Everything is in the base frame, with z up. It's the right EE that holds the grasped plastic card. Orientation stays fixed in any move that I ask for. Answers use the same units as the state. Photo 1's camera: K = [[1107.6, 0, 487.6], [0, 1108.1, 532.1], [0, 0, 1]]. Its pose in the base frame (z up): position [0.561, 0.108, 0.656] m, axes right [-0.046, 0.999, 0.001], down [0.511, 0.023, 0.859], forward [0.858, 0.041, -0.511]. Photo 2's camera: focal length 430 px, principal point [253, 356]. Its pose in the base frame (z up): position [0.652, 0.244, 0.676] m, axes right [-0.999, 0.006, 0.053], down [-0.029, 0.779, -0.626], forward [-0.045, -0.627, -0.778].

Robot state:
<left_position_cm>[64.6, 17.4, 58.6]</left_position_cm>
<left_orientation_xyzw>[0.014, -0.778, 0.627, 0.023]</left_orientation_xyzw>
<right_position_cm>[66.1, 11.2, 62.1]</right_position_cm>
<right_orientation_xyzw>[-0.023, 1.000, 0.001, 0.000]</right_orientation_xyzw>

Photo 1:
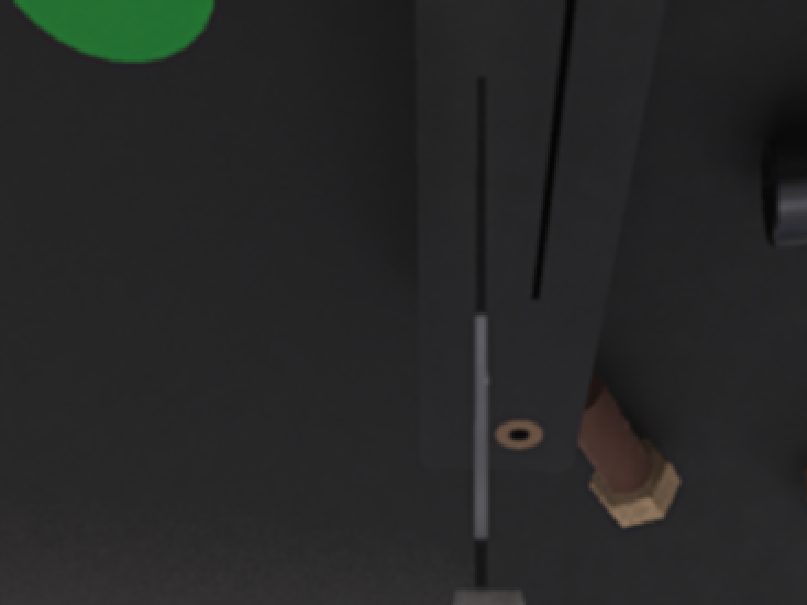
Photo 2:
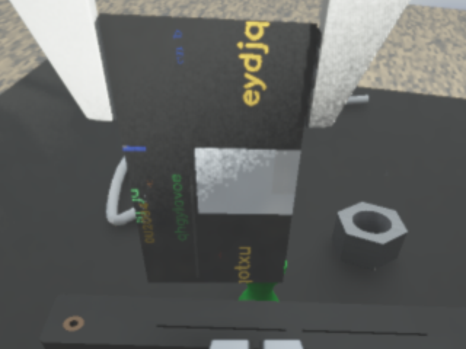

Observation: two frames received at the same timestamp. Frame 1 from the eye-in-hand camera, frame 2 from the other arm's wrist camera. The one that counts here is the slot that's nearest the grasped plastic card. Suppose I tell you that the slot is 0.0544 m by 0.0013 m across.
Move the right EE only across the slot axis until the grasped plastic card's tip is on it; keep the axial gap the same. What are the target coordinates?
[65.8, 12.1, 62.1]

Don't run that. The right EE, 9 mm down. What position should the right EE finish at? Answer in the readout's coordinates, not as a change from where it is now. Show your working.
Now at [66.1, 11.2, 62.1]
Move by [0.0, 0.0, -0.9]
x: 66.1 + 0.0 = 66.1
y: 11.2 + 0.0 = 11.2
z: 62.1 - 0.9 = 61.2
=> [66.1, 11.2, 61.2]
